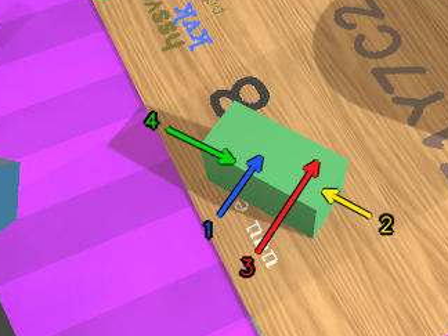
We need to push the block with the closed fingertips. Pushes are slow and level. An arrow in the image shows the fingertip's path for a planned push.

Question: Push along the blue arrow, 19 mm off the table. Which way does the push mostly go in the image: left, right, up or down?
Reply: up

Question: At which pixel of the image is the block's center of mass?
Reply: (274, 170)

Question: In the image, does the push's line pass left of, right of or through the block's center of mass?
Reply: Left of it

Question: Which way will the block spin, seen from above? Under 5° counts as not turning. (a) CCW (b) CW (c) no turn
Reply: b
